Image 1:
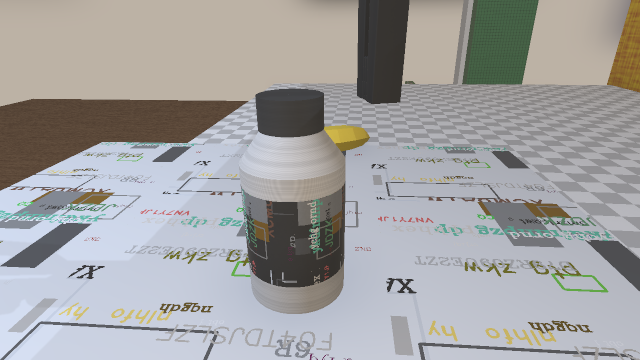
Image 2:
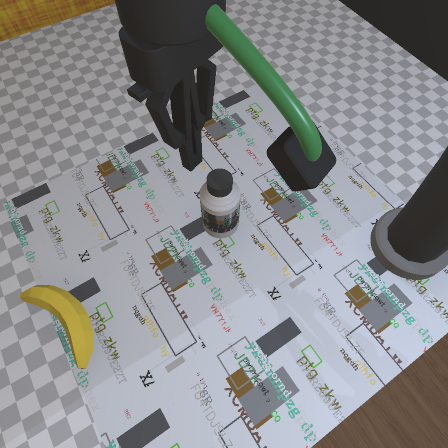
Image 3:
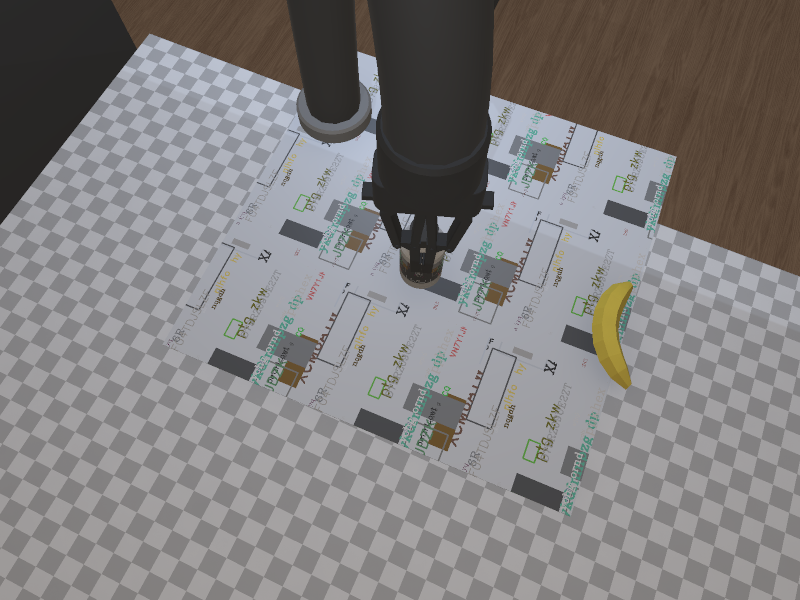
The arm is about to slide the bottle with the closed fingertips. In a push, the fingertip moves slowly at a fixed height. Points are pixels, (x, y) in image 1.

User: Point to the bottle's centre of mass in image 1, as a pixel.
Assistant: [294, 210]
